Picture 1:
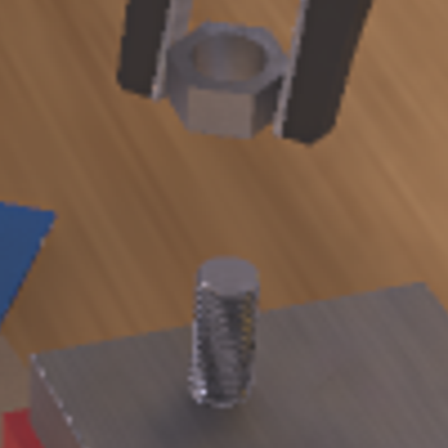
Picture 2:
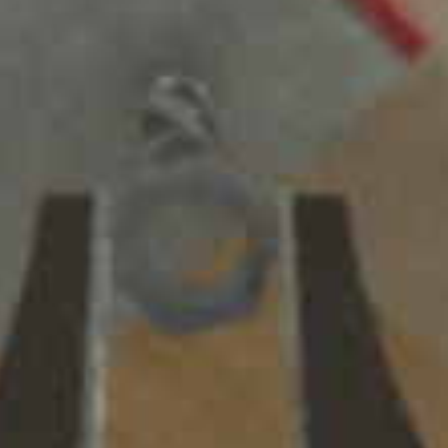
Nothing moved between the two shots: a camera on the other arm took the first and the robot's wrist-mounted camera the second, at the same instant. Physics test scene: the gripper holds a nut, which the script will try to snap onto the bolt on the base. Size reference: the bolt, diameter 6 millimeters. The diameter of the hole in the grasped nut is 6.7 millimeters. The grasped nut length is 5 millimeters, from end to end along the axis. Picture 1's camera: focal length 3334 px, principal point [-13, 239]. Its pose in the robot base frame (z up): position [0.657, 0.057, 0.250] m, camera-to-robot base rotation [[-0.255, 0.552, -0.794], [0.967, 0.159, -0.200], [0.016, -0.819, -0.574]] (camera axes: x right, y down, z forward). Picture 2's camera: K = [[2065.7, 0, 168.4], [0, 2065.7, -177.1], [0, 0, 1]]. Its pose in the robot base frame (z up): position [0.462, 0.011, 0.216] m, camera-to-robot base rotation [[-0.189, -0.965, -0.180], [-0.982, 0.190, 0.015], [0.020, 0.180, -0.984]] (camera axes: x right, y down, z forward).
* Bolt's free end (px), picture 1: [228, 273]
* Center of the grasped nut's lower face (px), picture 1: [226, 103]
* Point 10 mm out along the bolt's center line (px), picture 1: [234, 183]
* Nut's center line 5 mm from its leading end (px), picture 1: [229, 58]
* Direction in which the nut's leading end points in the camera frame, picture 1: [0.00, 0.75, 0.66]
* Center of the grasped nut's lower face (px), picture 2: [193, 231]
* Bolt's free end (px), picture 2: [183, 168]
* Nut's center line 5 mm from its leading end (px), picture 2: [193, 253]
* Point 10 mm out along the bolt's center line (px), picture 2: [187, 219]
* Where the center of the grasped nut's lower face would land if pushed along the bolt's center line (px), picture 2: [184, 127]
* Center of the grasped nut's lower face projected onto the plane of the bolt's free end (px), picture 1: [214, 291]
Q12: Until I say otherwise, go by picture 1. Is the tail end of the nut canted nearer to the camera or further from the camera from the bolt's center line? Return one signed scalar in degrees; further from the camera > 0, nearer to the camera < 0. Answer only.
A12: -6
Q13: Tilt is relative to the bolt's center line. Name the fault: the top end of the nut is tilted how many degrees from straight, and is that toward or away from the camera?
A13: 6 degrees toward the camera
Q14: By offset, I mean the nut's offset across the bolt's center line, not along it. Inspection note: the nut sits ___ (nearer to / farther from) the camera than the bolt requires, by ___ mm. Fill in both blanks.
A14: Nearer to, 3.0 mm
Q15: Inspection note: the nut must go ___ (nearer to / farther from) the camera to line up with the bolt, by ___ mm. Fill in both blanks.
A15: Farther from, 3.0 mm
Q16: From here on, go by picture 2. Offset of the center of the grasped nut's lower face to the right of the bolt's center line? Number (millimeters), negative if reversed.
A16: +0.4
